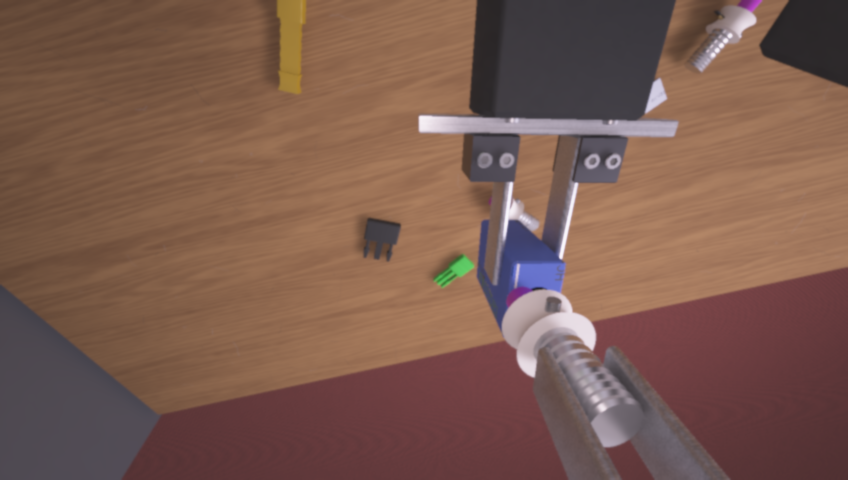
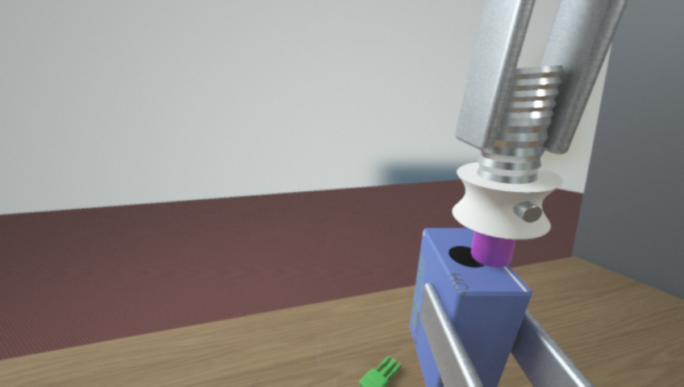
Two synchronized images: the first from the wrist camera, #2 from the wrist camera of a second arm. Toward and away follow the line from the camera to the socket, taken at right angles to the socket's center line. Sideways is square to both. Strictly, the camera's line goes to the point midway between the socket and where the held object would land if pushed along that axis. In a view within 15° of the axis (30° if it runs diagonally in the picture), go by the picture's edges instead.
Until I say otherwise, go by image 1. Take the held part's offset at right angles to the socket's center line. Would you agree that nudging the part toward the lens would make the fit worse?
Yes
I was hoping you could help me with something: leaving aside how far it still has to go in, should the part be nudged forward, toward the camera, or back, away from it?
back
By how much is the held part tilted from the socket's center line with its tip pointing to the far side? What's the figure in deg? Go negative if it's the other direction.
-2
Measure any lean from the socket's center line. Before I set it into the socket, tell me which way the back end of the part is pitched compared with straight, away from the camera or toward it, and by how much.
Away from the camera by 2°
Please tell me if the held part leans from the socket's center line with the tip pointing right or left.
left
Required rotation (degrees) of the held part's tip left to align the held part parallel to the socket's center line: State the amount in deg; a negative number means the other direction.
-3
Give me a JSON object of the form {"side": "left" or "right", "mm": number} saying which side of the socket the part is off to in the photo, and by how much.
{"side": "left", "mm": 5.3}
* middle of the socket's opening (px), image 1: (536, 300)
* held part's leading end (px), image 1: (520, 298)
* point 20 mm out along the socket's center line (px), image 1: (558, 330)
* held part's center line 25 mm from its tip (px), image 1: (549, 338)
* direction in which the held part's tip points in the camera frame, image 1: [-0.12, -0.36, 0.92]
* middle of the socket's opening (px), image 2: (467, 256)
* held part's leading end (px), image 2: (490, 256)
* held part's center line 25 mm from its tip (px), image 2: (503, 188)
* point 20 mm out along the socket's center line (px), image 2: (479, 203)
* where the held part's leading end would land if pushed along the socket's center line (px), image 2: (489, 258)
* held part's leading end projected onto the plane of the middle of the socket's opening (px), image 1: (519, 298)
